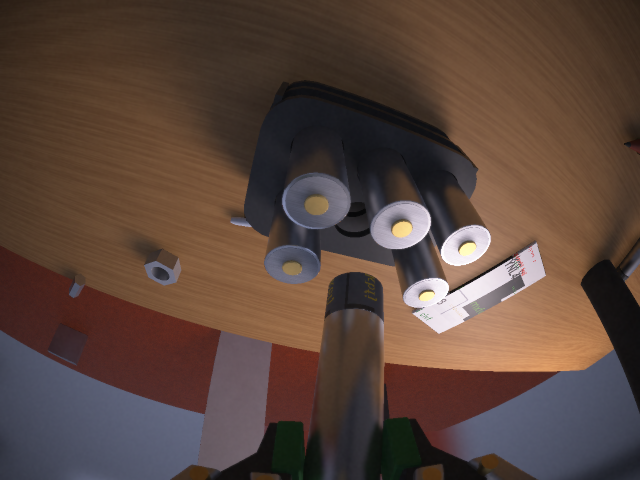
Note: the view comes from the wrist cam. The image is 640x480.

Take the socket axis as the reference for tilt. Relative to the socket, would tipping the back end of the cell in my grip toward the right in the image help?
Yes
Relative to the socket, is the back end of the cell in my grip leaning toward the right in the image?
No
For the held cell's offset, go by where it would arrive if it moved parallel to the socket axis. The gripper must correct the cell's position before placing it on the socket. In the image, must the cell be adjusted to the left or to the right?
To the right
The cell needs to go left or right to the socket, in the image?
Right
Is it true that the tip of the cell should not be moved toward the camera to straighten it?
No
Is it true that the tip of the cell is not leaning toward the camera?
Yes
